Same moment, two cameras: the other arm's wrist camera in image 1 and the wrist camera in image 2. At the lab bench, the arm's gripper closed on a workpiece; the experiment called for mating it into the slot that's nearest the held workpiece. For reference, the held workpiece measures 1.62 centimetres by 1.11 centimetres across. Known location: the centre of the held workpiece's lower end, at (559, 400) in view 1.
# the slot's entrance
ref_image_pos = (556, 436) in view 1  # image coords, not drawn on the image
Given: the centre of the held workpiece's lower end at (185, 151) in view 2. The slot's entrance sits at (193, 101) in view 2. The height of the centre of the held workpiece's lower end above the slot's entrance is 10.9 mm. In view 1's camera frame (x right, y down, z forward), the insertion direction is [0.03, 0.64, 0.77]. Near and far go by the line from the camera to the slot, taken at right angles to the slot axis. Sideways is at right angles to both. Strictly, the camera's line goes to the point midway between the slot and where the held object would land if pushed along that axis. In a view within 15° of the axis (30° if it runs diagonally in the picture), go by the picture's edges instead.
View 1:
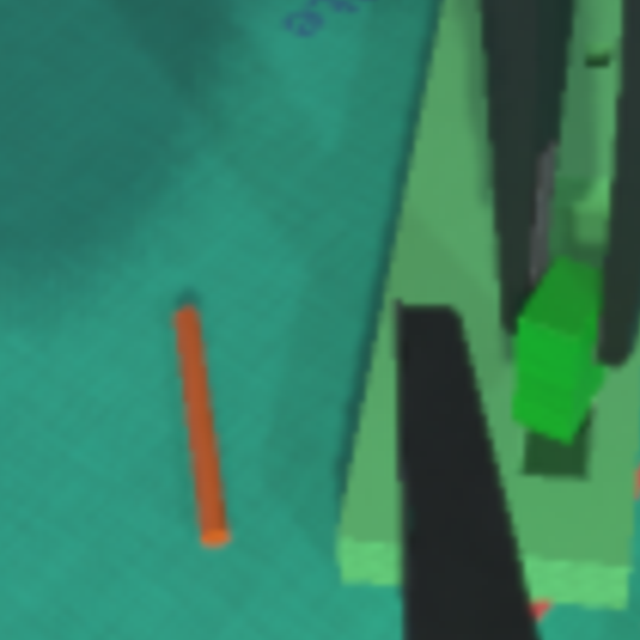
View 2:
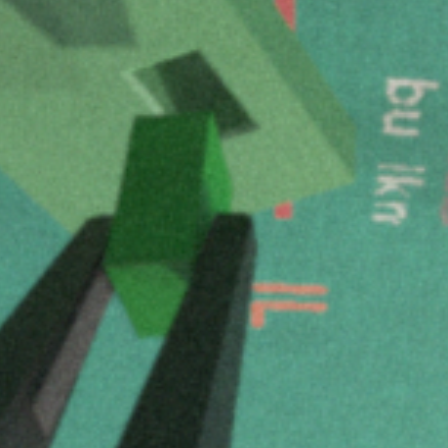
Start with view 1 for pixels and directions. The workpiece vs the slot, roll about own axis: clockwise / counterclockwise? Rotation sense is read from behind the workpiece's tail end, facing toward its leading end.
clockwise
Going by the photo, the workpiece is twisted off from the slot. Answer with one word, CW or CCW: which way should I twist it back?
CCW
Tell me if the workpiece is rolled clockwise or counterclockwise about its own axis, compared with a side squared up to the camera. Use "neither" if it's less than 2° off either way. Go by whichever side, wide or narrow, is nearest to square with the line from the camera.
clockwise
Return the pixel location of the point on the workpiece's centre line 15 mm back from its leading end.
(563, 347)
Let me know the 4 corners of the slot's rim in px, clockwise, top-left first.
(529, 398), (591, 403), (584, 476), (520, 470)
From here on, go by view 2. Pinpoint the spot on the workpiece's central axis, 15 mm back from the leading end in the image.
(174, 226)
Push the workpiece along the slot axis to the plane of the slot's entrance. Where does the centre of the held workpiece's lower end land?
(194, 102)
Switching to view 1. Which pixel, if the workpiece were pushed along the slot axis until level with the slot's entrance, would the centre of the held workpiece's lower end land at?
(557, 437)
